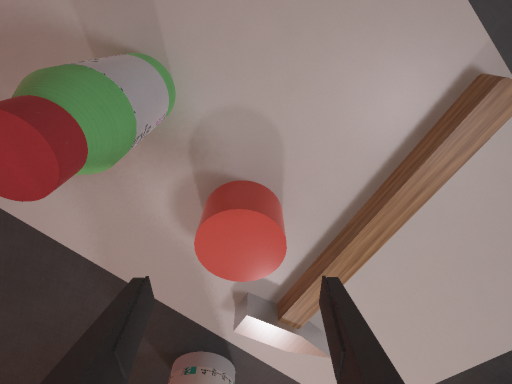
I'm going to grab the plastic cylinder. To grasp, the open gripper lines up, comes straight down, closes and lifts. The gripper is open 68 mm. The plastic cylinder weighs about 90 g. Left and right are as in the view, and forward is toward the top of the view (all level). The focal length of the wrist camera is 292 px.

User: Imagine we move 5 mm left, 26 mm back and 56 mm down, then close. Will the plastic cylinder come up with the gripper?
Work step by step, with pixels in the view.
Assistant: Open fingertips: (180, 248) and (291, 248)
Their height above the table: 41 mm
Way in: clear.
Between the pads: nothing. They close 3 mm short of it.
Answer: No

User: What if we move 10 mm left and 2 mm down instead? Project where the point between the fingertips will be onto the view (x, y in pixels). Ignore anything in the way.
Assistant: (212, 285)

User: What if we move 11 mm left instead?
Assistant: (207, 289)
